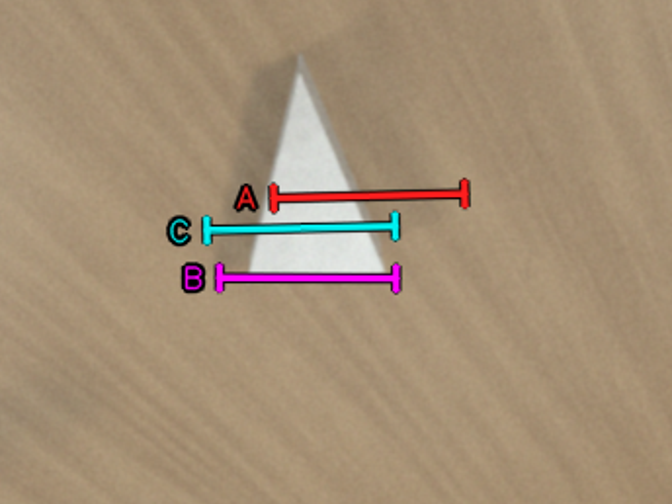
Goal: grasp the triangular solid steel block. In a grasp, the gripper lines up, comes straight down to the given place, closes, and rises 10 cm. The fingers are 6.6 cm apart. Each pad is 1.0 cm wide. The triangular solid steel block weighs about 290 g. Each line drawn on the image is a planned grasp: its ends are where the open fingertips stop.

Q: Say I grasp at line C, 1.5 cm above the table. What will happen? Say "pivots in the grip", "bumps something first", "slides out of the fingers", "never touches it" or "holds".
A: holds
